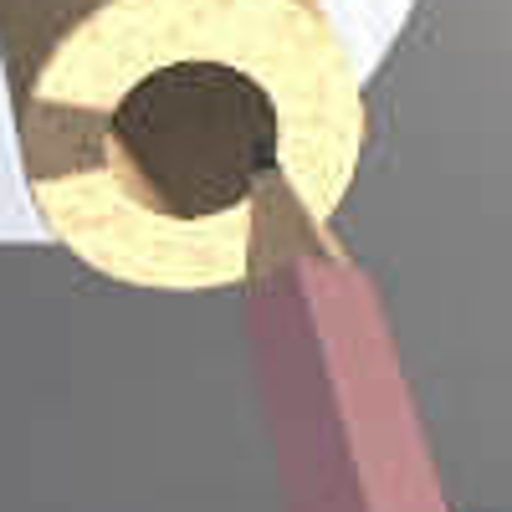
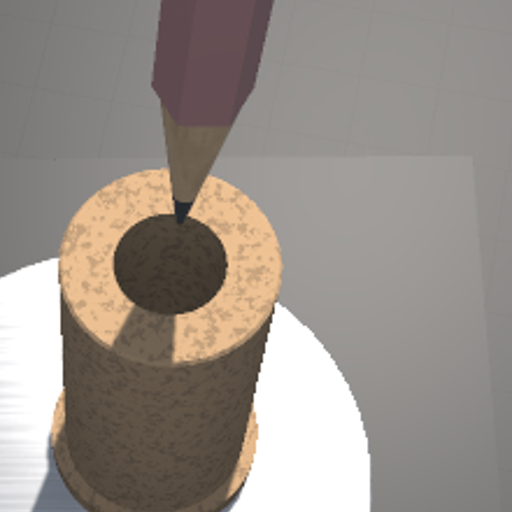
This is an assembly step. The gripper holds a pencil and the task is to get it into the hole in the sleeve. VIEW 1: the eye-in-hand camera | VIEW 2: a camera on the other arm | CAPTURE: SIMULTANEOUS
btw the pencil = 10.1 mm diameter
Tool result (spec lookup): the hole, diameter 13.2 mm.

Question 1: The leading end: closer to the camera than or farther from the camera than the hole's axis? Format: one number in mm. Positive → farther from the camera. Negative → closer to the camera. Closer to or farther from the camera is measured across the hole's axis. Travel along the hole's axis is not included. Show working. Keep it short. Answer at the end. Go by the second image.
The second image: leading end at (180,220), hole at (170,263)
The first image: leading end at (259,147), hole at (192,141)
Let g be the gap along the axis, d the offset away from the second image's camera, and s the offset to the right in the second image
s ≈ 0.7 mm
In the second image it looks 4.8 mm out along the axis: 0.54 g + 0.84 d = 4.8
In the first image it looks 4.6 mm across the axis (right is positive): 0.98 d - 0.18 s = 4.6
Solving: g = 1.4 mm, d = 4.8 mm
Answer: 4.8

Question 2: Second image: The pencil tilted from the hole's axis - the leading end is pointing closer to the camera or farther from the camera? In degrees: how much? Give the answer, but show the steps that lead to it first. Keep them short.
Leading end at (180,220)
30 mm back along its center line: (210,43)
If it were straight, that would be at (198,32)
The difference has a component of 10.3 px closer to the camera
At about 8.99 px/mm, that's 10.3 / 8.99 = 1.1 mm
Its tail end leans asin(1.1 / 30) = 2° that way, so its leading end points farther from the camera
Answer: farther, 2°
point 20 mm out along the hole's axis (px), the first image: (236,270)
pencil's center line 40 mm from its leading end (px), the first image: (350,465)
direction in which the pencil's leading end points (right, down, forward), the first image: [-0.10, -0.55, 0.83]
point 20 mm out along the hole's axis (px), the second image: (180,153)
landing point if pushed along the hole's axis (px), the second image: (179,228)
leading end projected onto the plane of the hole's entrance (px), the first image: (256,138)

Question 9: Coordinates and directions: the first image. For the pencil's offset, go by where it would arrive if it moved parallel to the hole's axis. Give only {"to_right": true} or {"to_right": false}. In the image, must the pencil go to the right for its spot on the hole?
{"to_right": false}

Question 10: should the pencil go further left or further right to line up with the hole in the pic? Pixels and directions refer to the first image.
further left
